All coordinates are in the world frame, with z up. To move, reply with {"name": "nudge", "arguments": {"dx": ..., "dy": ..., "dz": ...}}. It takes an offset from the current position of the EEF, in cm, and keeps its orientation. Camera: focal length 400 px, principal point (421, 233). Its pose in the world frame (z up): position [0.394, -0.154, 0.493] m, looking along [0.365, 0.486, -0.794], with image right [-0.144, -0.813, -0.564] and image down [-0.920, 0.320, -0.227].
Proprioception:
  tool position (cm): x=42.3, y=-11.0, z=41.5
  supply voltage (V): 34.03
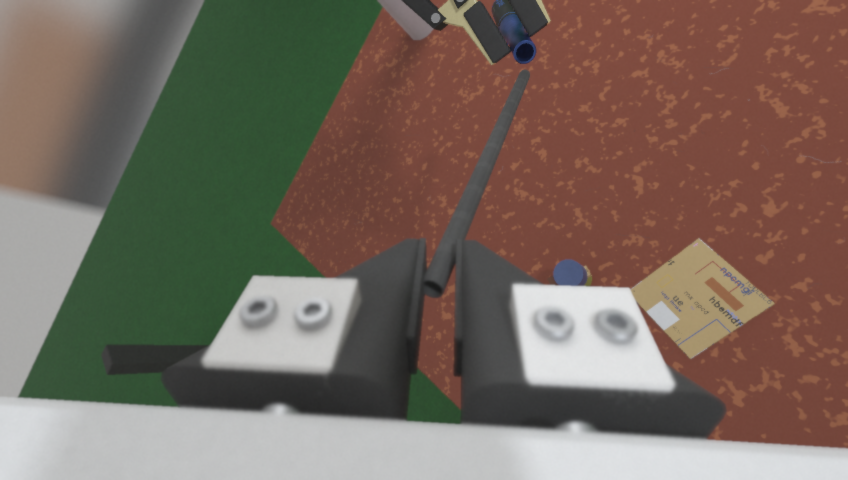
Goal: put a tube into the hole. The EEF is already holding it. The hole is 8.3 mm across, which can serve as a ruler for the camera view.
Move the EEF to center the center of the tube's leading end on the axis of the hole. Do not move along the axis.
{"name": "nudge", "arguments": {"dx": 0.5, "dy": -0.5, "dz": 0.6}}
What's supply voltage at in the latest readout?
34.03 V
